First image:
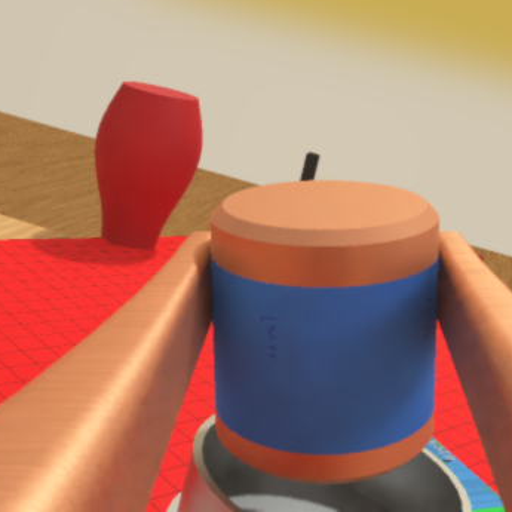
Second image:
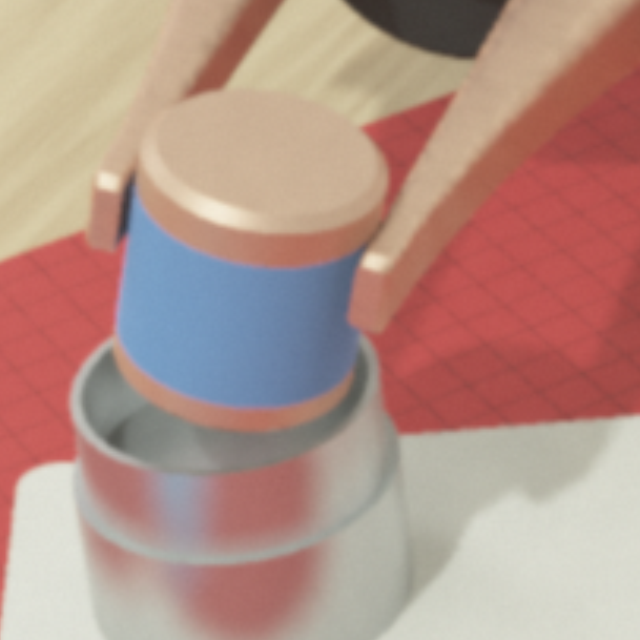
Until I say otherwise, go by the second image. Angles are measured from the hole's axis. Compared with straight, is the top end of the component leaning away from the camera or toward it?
Toward
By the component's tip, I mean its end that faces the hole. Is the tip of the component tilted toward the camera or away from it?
away
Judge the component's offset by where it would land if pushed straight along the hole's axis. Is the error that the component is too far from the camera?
No
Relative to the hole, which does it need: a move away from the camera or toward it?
away
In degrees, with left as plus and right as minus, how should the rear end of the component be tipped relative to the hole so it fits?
+14°
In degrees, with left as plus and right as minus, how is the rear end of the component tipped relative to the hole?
-14°
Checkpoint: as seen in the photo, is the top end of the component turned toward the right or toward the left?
right
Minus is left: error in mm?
1.6 mm
